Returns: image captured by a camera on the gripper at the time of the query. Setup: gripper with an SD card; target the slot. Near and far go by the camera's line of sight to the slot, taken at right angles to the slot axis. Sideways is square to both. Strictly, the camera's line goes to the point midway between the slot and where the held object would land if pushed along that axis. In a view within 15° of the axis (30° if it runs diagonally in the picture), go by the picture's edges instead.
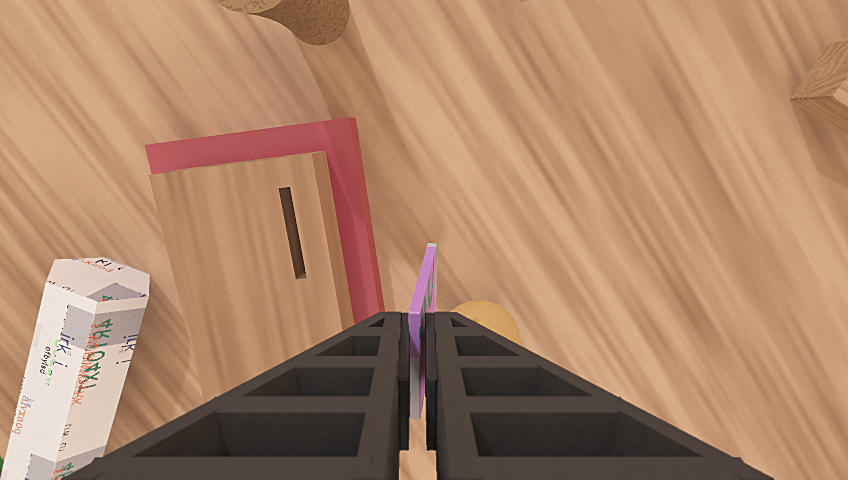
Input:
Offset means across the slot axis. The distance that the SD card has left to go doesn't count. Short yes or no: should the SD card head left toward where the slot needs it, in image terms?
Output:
Yes
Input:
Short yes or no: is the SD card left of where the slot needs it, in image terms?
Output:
No
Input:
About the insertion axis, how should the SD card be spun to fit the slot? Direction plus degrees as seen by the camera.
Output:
CCW 8°
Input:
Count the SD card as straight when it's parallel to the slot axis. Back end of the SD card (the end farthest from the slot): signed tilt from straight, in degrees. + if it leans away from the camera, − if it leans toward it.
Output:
10°
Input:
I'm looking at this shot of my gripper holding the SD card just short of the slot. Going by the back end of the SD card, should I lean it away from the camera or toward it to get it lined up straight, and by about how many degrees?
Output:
Toward the camera, 10°
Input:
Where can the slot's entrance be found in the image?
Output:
(292, 234)
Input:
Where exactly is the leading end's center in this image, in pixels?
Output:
(432, 288)
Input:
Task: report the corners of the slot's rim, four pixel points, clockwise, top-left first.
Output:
(278, 188), (290, 186), (306, 278), (295, 279)
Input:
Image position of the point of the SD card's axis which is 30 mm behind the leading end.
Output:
(415, 362)
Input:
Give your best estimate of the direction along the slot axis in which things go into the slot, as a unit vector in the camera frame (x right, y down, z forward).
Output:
[0.05, -0.23, 0.97]
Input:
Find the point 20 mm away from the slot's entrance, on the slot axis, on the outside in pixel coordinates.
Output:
(267, 253)
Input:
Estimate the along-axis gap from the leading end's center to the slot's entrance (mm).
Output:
13 mm
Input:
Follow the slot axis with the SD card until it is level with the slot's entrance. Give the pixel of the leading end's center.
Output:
(433, 273)
